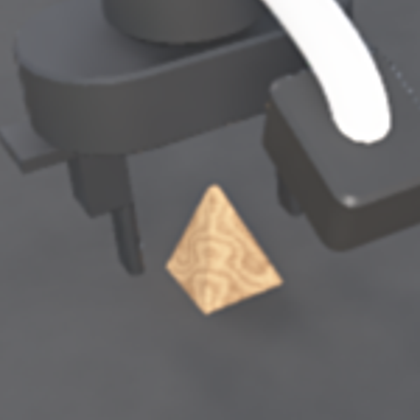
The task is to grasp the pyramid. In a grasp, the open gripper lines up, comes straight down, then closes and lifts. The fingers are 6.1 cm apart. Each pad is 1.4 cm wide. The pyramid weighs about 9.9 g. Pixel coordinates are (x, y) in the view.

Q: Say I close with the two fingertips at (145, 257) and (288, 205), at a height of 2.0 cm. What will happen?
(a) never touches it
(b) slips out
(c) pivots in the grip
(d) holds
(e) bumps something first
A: d
